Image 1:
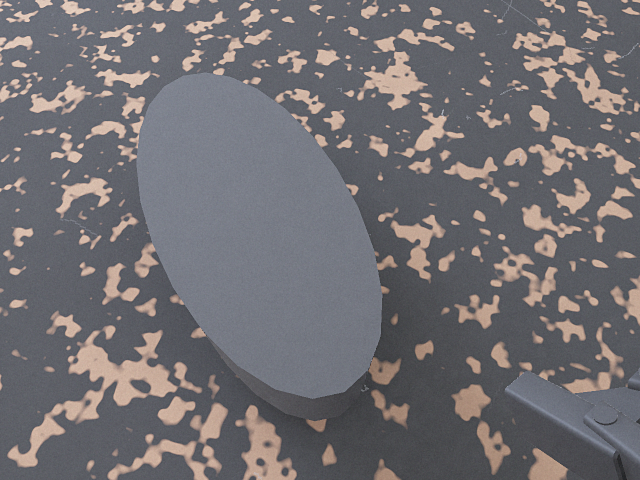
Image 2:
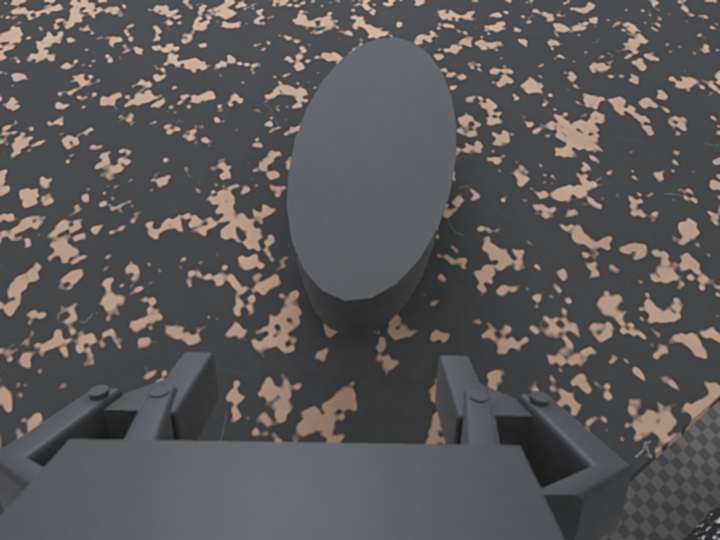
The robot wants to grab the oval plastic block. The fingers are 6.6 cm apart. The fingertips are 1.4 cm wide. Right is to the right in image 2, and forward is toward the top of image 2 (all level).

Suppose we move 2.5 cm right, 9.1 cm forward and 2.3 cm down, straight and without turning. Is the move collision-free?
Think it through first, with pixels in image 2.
Path of the gripper's tip: (326, 378) to (393, 179)
Height above the table: 5.6 cm to 3.2 cm
After 6.4 cm, a finger hits the oval plastic block at (290, 222).
Answer: No.
